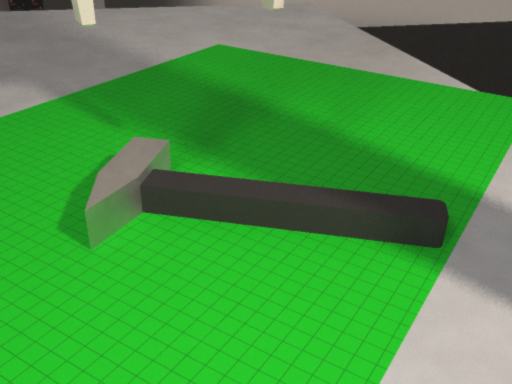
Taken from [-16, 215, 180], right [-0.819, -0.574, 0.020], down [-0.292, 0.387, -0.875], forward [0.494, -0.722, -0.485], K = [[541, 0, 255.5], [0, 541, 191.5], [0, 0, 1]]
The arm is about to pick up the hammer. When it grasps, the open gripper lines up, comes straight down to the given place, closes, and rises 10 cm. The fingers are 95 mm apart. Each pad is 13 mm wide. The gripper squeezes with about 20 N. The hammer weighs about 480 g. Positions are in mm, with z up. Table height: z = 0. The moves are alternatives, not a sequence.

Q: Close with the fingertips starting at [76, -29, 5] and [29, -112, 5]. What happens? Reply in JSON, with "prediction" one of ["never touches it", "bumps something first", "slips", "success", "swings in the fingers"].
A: {"prediction": "slips"}

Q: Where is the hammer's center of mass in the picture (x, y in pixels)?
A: [146, 183]

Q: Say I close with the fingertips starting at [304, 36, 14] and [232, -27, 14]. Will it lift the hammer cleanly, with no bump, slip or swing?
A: No
